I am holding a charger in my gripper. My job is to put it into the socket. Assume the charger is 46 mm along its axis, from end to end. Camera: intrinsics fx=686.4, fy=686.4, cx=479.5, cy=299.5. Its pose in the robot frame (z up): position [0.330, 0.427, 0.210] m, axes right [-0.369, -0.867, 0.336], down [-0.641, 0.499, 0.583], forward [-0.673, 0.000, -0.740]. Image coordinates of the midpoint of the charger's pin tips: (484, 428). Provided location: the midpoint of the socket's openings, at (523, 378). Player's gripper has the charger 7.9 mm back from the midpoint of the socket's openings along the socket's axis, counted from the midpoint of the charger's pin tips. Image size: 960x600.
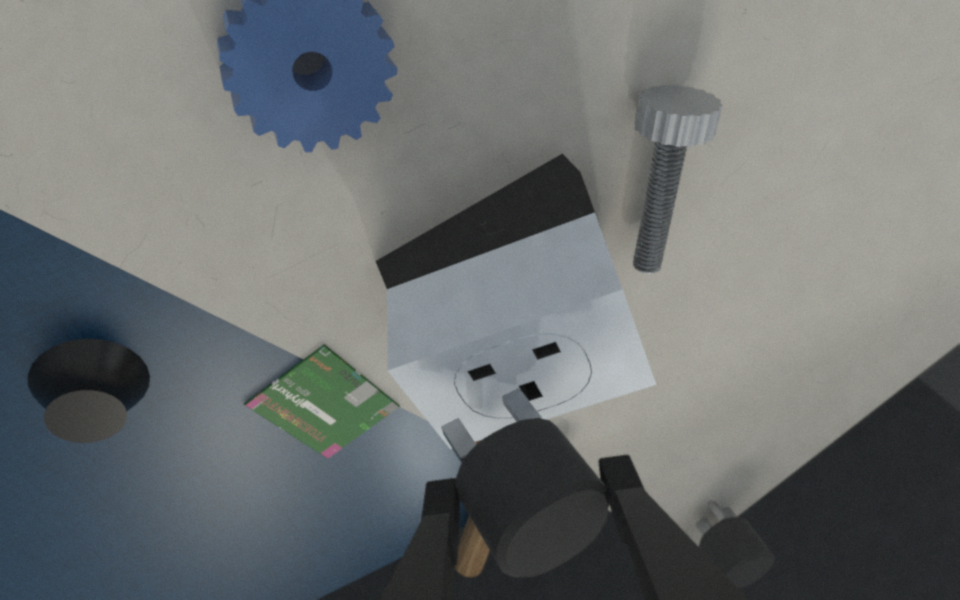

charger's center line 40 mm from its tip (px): (547, 519)
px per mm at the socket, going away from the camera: 1.9
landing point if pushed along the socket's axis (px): (482, 409)
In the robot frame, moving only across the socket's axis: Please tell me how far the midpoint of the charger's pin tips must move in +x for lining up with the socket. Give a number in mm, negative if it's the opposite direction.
9
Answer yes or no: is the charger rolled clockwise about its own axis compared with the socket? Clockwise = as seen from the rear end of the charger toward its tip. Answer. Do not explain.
yes
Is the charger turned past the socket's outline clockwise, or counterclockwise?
clockwise
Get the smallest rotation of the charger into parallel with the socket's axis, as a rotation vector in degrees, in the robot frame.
[-23, 0, 0]
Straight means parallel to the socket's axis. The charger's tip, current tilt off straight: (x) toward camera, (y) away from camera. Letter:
y
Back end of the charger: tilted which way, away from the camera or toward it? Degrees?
Toward the camera, 6°
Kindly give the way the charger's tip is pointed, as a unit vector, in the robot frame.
[0.01, 0.13, -0.99]
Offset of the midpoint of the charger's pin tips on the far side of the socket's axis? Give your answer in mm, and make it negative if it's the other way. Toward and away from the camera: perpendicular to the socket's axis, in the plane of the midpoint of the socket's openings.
13
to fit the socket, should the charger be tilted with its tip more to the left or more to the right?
right
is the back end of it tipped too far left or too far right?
right
